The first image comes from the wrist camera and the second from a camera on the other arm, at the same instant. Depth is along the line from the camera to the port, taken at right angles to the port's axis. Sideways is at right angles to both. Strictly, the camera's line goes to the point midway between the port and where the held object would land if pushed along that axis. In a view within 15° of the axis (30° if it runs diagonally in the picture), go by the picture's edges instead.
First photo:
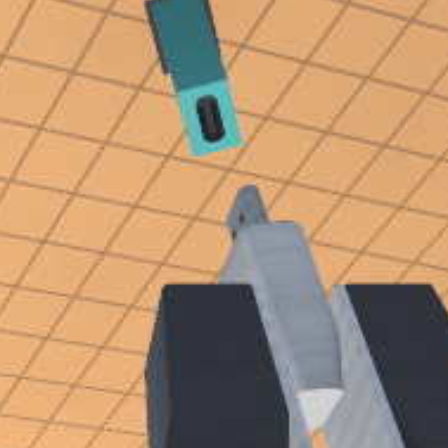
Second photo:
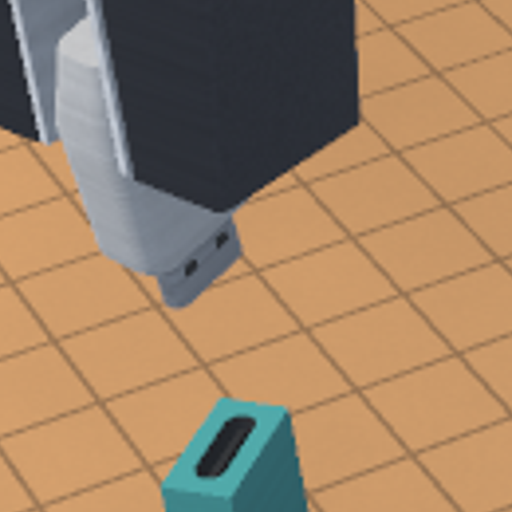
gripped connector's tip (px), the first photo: (241, 203)
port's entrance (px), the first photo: (210, 119)
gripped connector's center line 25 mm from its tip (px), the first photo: (303, 396)
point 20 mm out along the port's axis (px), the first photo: (245, 234)
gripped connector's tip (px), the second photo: (204, 277)
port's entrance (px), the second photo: (225, 446)
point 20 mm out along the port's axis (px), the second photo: (183, 249)
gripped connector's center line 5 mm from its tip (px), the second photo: (190, 232)
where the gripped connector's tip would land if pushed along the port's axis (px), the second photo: (237, 437)
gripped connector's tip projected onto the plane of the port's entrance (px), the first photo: (212, 110)
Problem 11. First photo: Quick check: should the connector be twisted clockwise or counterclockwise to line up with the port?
counterclockwise
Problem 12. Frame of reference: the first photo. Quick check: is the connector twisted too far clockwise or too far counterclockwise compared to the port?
clockwise
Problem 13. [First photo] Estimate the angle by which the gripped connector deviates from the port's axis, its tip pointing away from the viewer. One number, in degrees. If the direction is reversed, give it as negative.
-10
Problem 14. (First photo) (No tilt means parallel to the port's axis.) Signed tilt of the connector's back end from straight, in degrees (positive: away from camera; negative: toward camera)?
+10°
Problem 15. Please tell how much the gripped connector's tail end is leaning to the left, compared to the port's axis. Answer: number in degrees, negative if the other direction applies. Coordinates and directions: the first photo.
0
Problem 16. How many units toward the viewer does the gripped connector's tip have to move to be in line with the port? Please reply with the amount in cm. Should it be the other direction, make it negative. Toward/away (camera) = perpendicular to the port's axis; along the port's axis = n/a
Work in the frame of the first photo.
-0.13
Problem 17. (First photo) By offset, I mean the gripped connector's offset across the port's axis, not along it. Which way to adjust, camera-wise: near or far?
Far.
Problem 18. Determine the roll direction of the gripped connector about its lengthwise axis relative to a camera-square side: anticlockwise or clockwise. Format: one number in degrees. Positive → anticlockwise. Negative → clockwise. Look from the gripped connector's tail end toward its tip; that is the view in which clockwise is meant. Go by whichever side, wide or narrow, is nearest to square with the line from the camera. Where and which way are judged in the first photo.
-23
